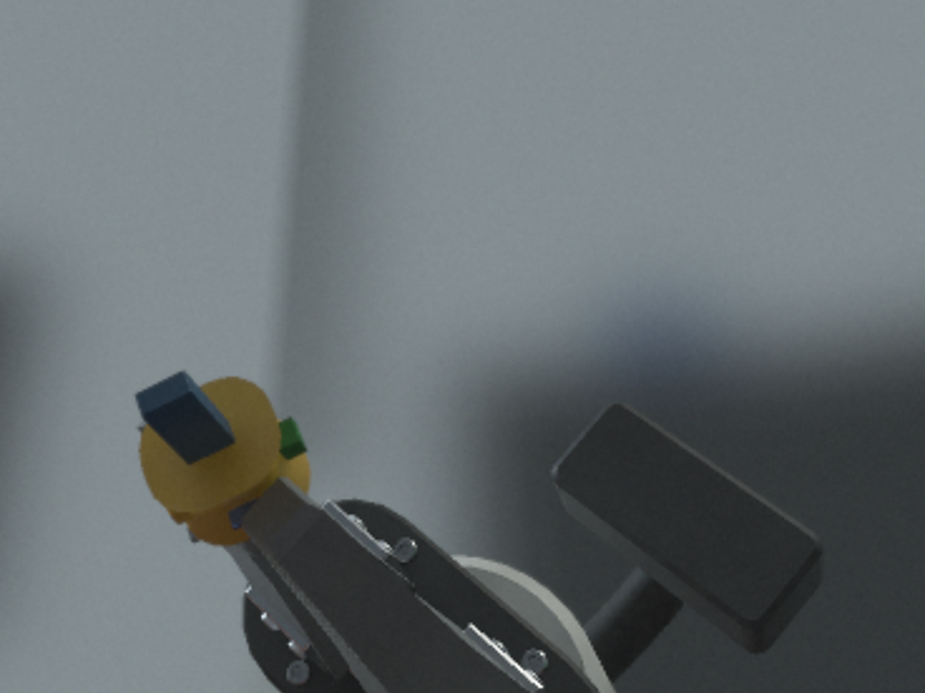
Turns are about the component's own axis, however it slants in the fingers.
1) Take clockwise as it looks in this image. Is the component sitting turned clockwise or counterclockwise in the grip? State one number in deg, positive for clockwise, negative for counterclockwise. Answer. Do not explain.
+25

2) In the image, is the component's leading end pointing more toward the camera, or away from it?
Toward

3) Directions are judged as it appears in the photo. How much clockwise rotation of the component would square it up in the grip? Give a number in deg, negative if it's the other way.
-25
